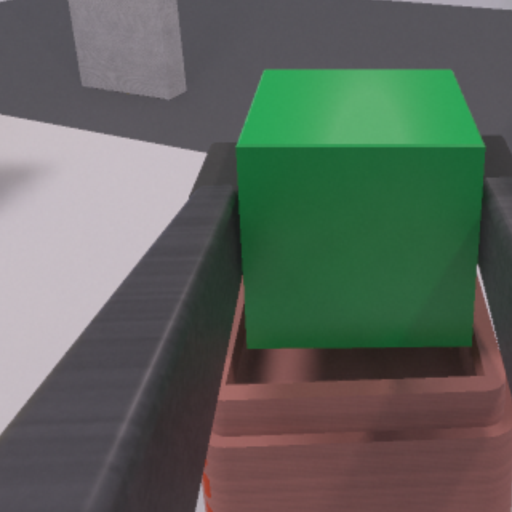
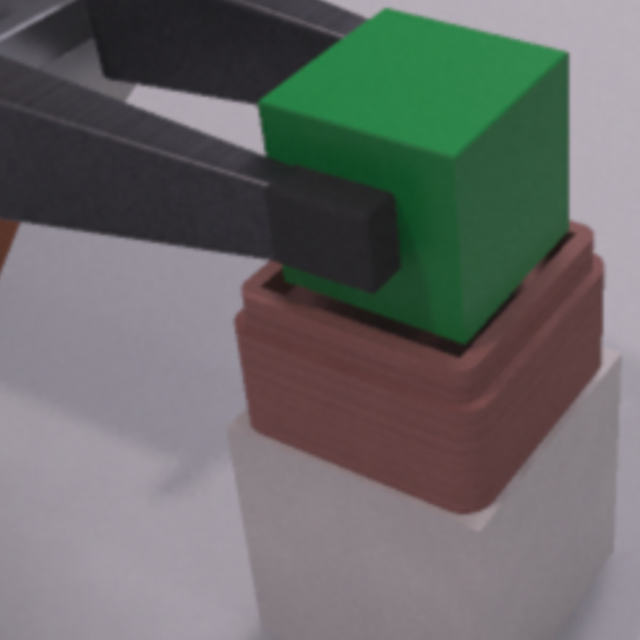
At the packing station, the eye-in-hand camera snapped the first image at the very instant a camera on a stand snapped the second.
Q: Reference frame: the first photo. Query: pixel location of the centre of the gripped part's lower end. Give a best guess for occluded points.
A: (358, 284)
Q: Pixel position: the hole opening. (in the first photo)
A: (355, 301)
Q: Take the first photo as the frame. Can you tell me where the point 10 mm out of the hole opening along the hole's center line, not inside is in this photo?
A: (353, 252)
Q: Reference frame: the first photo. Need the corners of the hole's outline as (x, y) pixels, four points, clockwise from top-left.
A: (256, 246), (451, 240), (485, 375), (225, 385)
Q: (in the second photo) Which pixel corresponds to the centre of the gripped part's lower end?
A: (430, 255)
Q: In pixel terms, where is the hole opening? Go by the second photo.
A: (421, 259)
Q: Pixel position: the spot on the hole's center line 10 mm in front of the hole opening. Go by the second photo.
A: (418, 210)
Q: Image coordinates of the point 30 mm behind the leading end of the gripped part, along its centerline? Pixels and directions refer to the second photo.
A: (418, 99)
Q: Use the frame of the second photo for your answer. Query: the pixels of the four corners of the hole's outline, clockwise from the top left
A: (259, 286), (389, 176), (576, 233), (460, 358)
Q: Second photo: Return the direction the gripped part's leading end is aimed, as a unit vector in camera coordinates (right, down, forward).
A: [0.04, 0.80, 0.60]
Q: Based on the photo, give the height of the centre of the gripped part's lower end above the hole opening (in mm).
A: 2.0 mm
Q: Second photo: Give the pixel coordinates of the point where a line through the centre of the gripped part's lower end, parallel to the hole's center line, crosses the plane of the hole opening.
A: (430, 265)
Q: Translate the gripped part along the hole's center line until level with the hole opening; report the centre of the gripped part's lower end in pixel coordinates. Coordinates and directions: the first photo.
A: (359, 293)
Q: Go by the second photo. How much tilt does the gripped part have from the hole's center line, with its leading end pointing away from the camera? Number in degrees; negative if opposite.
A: 1
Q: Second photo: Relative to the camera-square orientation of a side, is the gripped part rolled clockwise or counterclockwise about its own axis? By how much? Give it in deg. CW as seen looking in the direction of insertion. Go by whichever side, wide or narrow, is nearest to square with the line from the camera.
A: Clockwise, 35 degrees
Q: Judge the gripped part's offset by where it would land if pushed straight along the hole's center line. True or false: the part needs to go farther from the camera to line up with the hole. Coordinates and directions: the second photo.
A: True
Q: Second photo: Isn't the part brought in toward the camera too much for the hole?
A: Yes
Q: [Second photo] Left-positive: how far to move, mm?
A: 1.5 mm
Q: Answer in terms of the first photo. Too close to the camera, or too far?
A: Too far.
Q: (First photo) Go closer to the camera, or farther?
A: Closer.
